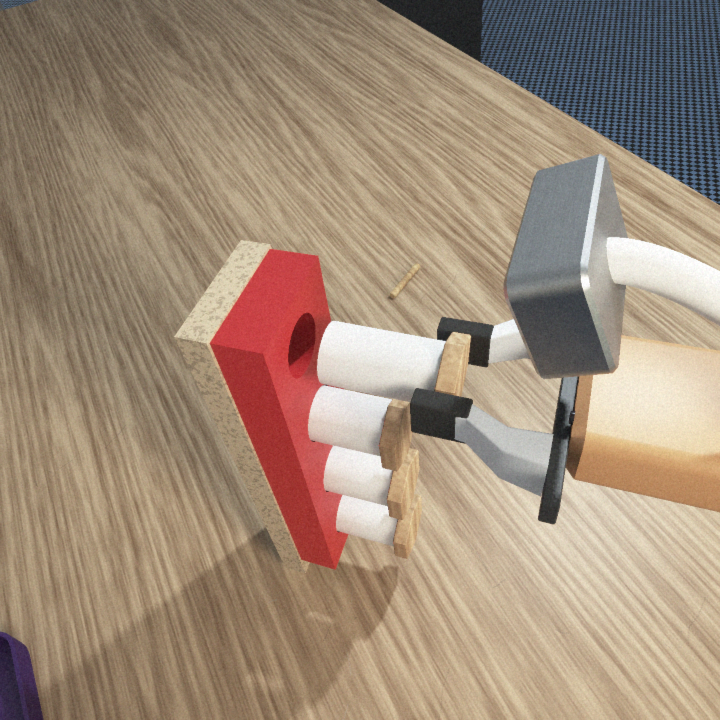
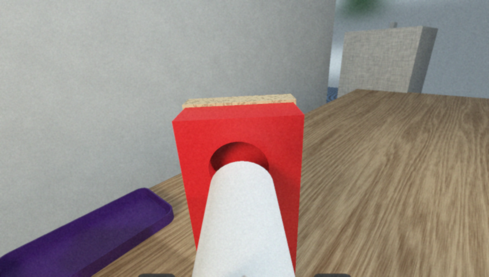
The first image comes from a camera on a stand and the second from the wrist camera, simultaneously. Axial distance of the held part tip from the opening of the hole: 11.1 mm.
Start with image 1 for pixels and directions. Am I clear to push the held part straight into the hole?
No. Swing the held part's rear end 2° toward the camera, pivoting on its tip. Shift the held part 0.8 mm up in the image and 3.3 mm toward the camera. Then push it straight in.
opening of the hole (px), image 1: (302, 345)
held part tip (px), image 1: (328, 352)
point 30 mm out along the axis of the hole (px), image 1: (368, 358)
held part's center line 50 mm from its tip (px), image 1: (443, 375)
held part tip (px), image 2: (242, 188)
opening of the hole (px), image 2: (238, 169)
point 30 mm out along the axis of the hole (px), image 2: (236, 214)
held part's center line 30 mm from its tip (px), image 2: (242, 250)
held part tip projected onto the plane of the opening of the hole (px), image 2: (242, 174)
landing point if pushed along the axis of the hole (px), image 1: (305, 347)
